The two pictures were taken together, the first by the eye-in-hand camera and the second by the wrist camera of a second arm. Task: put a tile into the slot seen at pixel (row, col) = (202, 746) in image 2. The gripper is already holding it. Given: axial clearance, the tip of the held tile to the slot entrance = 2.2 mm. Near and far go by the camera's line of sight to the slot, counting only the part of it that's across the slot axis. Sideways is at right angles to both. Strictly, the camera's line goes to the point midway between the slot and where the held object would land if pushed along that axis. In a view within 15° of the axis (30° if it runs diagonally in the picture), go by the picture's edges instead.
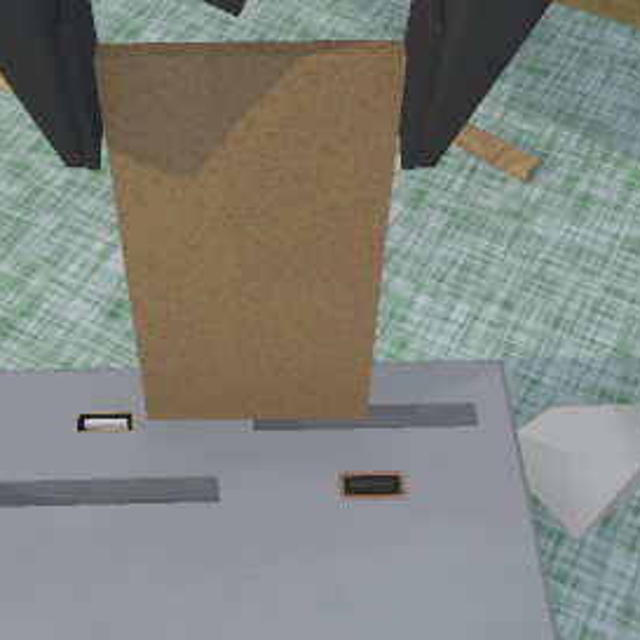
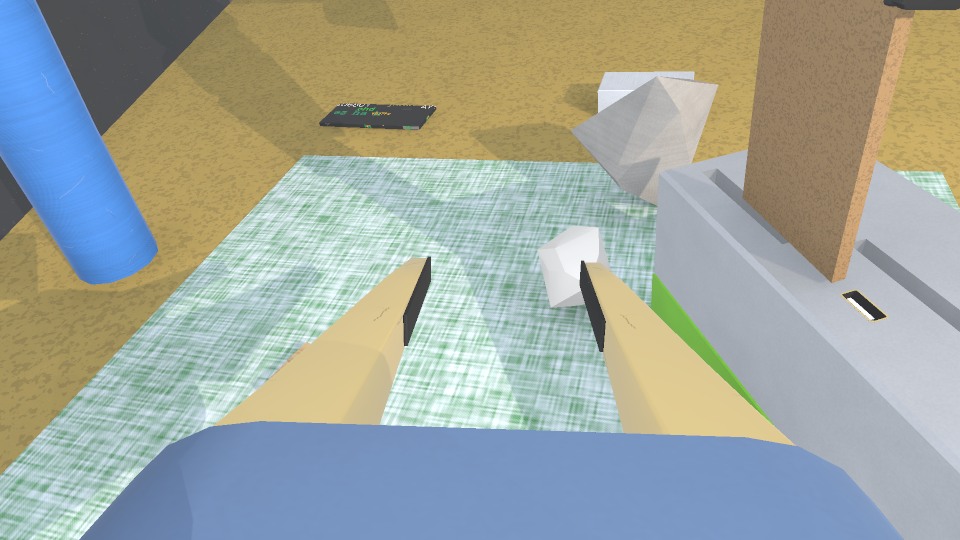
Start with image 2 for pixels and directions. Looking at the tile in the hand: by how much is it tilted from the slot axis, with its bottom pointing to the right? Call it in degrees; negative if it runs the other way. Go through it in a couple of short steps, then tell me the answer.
Bottom at (789, 235)
50 mm back along its center line: (814, 91)
If it were straight, that would be at (819, 89)
The difference has a component of 4.3 px to the left
At about 4.0 px/mm, that's 4.3 / 4.0 = 1.1 mm
Its rear end leans asin(1.1 / 50) = 1° that way, so its bottom points to the right
So: 1
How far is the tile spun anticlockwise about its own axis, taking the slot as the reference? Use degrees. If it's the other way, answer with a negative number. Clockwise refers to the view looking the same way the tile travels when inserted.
-2
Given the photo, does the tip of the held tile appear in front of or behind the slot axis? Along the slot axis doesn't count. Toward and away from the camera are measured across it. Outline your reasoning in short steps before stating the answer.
Image 2: bottom at (789, 235), slot at (746, 202)
Image 1: bottom at (256, 411), slot at (364, 416)
Let g be the gap along the axis, d the offset away from image 2's camera, and s the offset to the right in image 2
s ≈ 14.9 mm
In image 2 it looks -9.1 mm out along the axis: 0.84 g + 0.54 d - 0.02 s = -9.1
In image 1 it looks -24.2 mm across the axis (right is positive): 0.9 d - 0.44 s = -24.2
Solving: g = 2.1 mm, d = -19.6 mm
So: In front
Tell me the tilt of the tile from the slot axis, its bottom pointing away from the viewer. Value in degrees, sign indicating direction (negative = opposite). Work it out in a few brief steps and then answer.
Bottom at (789, 235)
50 mm back along its center line: (814, 91)
If it were straight, that would be at (819, 89)
The difference has a component of 2.7 px toward the viewer
At about 1.53 px/mm, that's 2.7 / 1.53 = 1.8 mm
Its rear end leans asin(1.8 / 50) = 2° that way, so its bottom points away from the viewer
So: 2
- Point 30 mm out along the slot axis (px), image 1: (377, 333)
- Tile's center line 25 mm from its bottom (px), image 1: (255, 338)
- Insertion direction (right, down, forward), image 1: [0.00, 0.59, 0.81]
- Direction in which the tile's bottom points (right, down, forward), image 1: [0.02, 0.62, 0.79]
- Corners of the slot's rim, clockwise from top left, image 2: (701, 172), (716, 168), (800, 239), (782, 244)
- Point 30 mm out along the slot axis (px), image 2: (758, 125)
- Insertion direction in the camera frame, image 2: [0.12, 0.77, 0.62]
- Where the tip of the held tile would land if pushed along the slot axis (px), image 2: (788, 240)
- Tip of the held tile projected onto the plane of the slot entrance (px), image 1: (256, 417)
